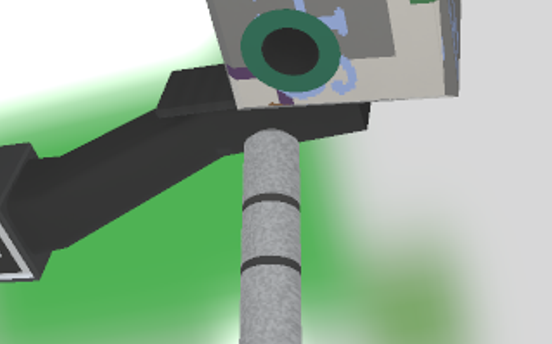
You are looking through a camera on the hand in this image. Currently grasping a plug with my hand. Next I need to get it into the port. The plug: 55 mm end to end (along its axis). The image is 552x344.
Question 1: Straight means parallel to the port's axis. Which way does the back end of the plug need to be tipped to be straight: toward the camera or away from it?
The back end needs to be tipped toward the camera.

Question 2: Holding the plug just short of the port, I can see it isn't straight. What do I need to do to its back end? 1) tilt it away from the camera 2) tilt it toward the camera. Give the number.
2

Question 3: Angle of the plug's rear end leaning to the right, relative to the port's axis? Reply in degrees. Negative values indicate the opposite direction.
+12

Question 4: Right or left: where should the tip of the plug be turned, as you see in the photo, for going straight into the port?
right

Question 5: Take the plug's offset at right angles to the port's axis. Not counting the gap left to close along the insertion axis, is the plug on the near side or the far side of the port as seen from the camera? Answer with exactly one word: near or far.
far

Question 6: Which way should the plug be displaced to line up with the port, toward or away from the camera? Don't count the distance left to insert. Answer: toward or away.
toward
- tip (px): (271, 139)
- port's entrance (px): (290, 51)
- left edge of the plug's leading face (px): (252, 138)
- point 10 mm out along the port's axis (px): (276, 102)
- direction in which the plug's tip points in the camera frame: [0.00, -0.83, 0.55]
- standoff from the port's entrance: 10.8 mm
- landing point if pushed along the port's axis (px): (287, 84)
